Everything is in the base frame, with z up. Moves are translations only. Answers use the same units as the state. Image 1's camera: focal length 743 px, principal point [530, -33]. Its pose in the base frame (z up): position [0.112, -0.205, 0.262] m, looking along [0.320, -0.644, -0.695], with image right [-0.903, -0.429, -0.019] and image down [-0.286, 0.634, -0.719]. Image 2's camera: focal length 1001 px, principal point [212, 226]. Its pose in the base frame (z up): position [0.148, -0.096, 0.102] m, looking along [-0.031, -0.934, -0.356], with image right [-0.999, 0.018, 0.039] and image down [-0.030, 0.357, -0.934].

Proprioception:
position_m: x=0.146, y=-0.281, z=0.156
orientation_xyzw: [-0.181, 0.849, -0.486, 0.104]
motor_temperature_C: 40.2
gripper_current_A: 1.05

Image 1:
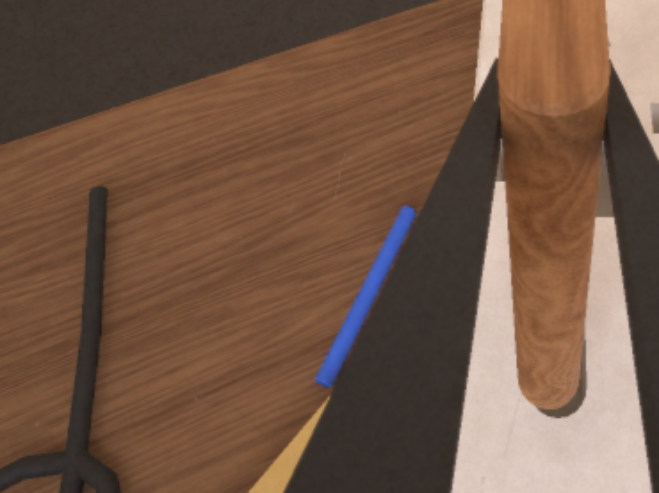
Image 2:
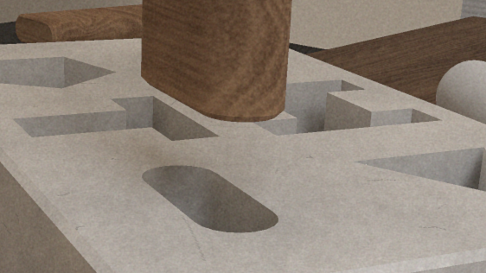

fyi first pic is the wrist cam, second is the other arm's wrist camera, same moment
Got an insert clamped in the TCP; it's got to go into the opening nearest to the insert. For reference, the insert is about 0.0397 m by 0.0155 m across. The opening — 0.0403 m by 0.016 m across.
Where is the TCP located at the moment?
x=0.146, y=-0.281, z=0.156
